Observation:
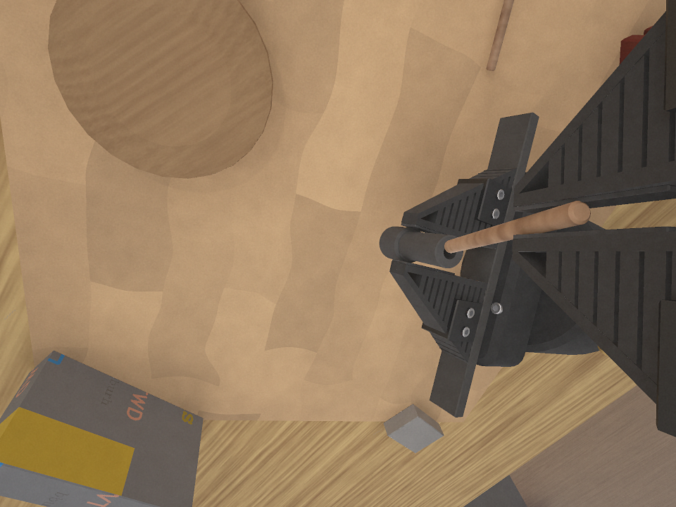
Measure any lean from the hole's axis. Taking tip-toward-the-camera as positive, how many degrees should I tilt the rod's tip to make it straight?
14.2 degrees

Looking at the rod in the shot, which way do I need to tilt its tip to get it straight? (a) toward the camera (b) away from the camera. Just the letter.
a

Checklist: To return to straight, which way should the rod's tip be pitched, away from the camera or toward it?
The tip should be pitched 14.2° toward the camera.

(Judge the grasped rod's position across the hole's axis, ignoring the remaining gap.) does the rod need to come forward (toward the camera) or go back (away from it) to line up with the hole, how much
back, 1.6 mm

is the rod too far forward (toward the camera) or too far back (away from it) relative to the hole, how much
too far forward, 1.6 mm

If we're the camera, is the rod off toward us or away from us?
toward us

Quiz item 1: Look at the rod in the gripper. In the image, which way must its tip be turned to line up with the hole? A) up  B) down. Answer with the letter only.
A

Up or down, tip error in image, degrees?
Down 9.2°

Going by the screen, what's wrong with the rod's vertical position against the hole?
It's high

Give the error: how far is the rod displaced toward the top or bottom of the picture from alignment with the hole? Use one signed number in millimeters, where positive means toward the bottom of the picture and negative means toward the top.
-1.7 mm

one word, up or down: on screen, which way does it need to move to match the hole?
down
